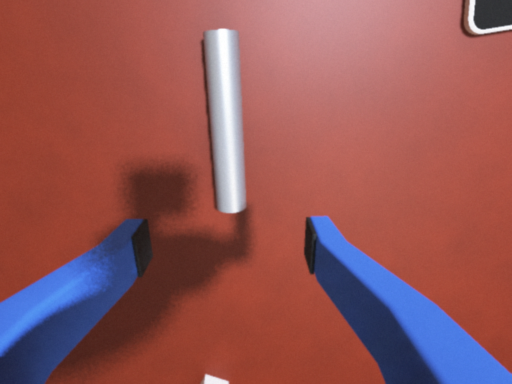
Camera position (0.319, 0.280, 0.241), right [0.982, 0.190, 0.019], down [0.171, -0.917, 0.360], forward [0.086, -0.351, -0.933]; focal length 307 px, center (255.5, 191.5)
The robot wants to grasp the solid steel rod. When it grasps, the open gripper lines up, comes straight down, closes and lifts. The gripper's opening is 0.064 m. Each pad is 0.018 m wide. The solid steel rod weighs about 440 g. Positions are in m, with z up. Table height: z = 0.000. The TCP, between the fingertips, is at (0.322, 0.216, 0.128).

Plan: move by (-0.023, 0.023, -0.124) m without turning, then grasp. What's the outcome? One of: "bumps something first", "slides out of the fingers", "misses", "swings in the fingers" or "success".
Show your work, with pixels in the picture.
Open fingertips: (171, 125) and (256, 124)
Their height above the table: 0.004 m
Way in: clear.
The fingers overlap it by 0.020 m from their tips.
Width at the pads: 0.023 m
Once gripped, the pads press on it head-on.
Weight: about 440 g
Center of mass: (226, 128), 0.001 m horizontally from the middle of where it's gripped
The pads can hold that.
Answer: success
